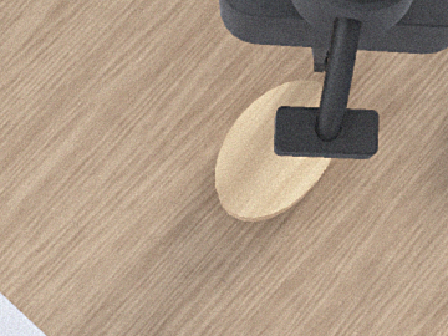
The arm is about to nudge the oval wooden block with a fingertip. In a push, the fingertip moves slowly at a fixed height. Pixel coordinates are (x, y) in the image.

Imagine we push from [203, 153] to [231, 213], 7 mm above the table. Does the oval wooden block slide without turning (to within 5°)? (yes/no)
no
